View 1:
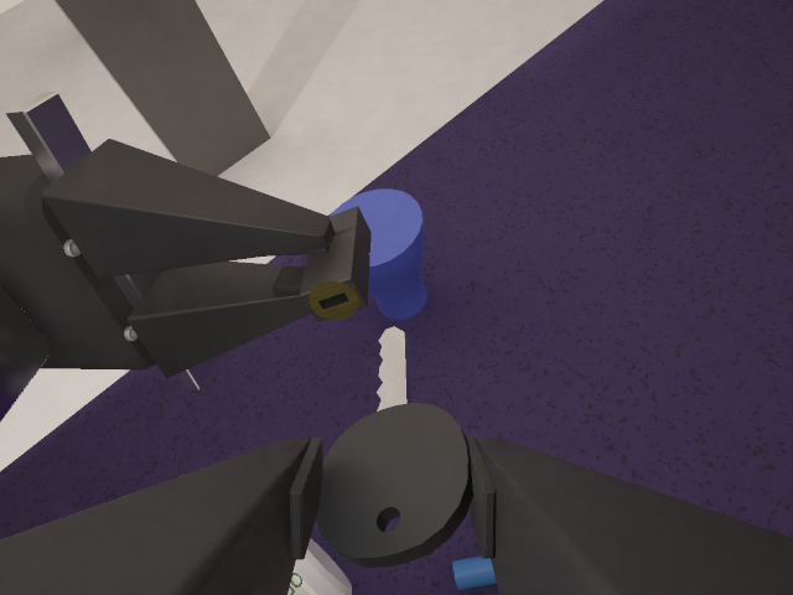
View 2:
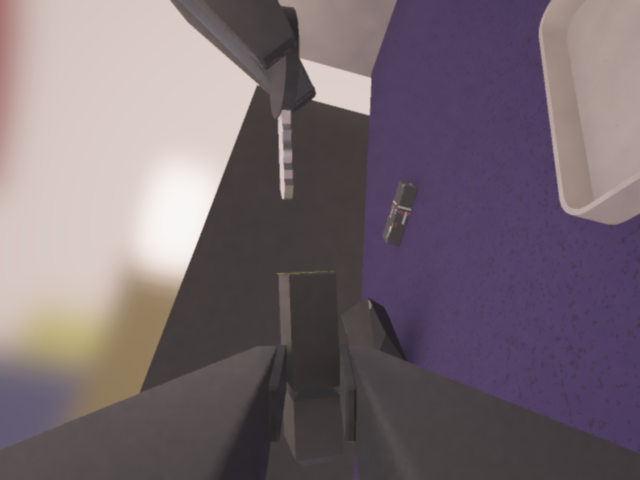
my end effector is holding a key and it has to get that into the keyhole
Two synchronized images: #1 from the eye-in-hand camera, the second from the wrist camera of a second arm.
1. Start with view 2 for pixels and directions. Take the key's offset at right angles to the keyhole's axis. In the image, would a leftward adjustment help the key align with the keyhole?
No

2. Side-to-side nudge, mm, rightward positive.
4 mm

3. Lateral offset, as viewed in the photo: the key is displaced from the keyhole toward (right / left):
Left

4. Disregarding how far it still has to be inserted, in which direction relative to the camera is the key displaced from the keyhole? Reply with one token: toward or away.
away
